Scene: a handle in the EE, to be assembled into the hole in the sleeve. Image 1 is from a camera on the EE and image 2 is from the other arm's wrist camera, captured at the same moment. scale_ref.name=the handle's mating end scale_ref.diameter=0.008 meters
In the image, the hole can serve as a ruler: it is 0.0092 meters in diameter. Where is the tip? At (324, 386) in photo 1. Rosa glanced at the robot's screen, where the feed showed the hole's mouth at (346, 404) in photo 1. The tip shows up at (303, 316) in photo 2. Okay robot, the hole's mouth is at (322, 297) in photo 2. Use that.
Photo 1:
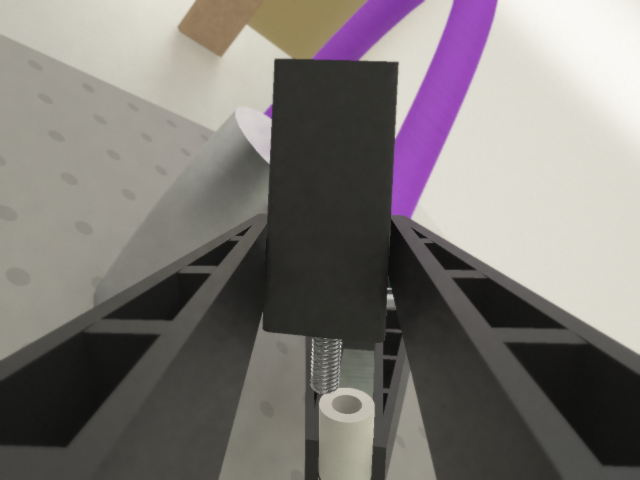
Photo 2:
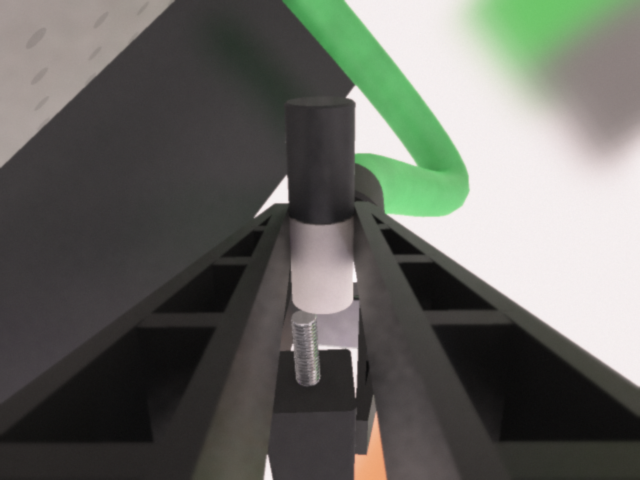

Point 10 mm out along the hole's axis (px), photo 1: (347, 375)
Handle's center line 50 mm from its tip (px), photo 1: (332, 212)
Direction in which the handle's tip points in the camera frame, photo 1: [-0.03, 0.94, 0.33]
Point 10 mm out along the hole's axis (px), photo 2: (323, 328)
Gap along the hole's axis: 11.7 mm
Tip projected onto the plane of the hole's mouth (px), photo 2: (302, 282)
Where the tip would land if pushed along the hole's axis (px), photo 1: (324, 421)
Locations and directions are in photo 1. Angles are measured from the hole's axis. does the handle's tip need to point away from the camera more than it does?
no
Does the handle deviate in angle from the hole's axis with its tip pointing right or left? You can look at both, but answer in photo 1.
Left
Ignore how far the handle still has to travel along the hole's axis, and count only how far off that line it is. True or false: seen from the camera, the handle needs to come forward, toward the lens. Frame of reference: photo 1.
False
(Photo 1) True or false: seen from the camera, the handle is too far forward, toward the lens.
True
